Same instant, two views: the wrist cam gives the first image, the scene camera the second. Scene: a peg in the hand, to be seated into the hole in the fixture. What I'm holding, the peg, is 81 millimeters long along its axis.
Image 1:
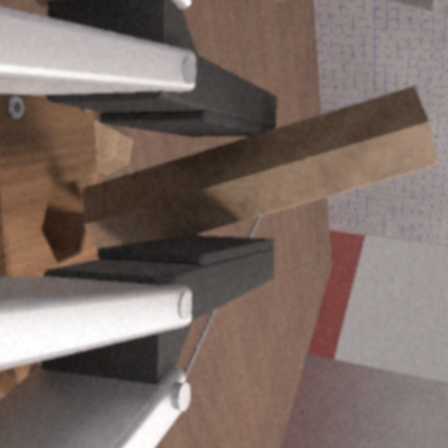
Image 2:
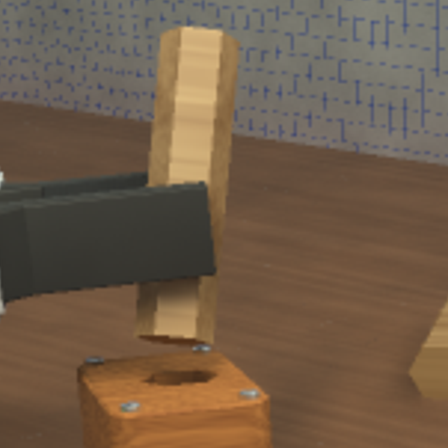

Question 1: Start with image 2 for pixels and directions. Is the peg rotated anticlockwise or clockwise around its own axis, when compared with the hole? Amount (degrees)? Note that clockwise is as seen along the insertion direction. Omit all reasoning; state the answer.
8.6° clockwise

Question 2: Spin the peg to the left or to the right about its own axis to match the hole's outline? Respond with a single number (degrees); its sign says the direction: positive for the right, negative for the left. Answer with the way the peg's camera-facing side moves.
8.6

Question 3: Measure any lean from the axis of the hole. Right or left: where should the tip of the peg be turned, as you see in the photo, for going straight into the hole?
right

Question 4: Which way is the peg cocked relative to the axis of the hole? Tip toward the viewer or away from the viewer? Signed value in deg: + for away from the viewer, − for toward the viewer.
-17.6
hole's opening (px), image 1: (67, 220)
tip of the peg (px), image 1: (100, 223)
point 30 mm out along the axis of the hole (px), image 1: (176, 224)
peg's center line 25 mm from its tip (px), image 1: (195, 195)
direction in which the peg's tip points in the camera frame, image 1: [-0.95, 0.28, 0.16]
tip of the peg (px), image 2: (173, 340)
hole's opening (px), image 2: (180, 377)
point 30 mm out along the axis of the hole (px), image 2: (171, 264)
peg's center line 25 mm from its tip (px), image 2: (181, 246)
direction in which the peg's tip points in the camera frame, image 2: [-0.09, 1.00, -0.01]
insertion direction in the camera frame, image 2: [0.06, 0.95, 0.30]
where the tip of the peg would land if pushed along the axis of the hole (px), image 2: (176, 377)
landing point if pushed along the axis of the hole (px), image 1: (64, 222)

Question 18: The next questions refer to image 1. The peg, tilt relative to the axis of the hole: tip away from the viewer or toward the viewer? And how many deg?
9.1° toward

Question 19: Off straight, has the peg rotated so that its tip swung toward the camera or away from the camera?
Toward the camera
